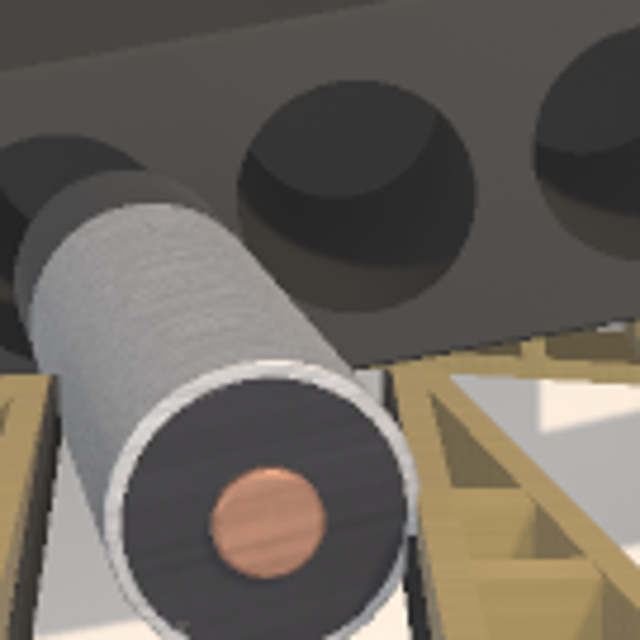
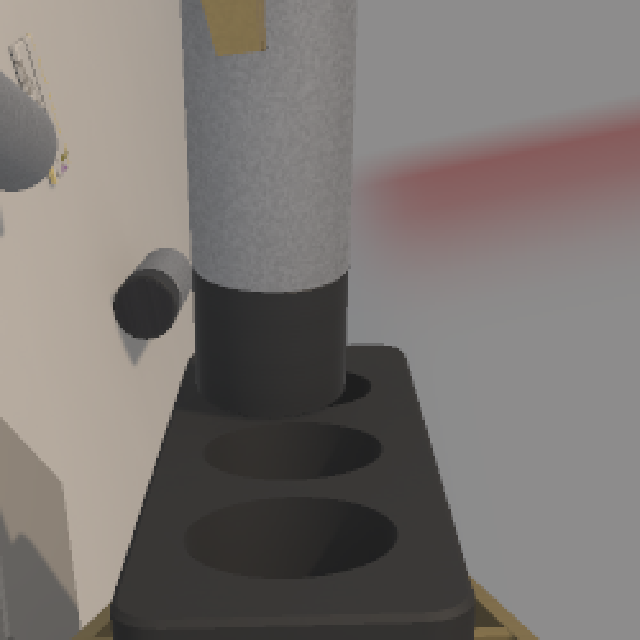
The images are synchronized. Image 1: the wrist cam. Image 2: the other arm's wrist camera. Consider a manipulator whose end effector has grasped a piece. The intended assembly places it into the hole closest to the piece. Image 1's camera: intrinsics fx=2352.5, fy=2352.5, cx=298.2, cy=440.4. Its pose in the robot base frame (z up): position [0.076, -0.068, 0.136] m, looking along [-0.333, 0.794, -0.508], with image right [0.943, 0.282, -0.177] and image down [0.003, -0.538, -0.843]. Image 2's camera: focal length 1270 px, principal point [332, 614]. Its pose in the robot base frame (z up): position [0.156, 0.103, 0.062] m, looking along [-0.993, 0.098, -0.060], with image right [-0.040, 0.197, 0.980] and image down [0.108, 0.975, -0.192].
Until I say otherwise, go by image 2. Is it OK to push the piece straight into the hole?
No. Tilt the piece's rear end 10 deg away from the camera, pivoting on its leading end. Move the piece 2.9 mm right and 4.7 mm away from the camera. Then guide it straight in.
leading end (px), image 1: [125, 278]
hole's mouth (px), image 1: [62, 251]
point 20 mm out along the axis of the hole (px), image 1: [44, 323]
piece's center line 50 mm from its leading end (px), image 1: [223, 445]
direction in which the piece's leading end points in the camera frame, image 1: [-0.19, -0.27, 0.94]
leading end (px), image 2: [270, 385]
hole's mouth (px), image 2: [294, 387]
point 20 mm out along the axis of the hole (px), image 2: [288, 225]
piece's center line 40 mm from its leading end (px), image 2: [269, 37]
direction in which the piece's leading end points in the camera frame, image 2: [-0.02, 0.81, 0.59]
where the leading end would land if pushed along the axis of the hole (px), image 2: [271, 398]
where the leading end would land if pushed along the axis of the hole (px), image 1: [126, 273]
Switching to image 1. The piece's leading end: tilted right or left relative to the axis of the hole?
left
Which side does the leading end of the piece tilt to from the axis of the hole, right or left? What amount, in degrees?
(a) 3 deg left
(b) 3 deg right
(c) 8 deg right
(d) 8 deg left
d
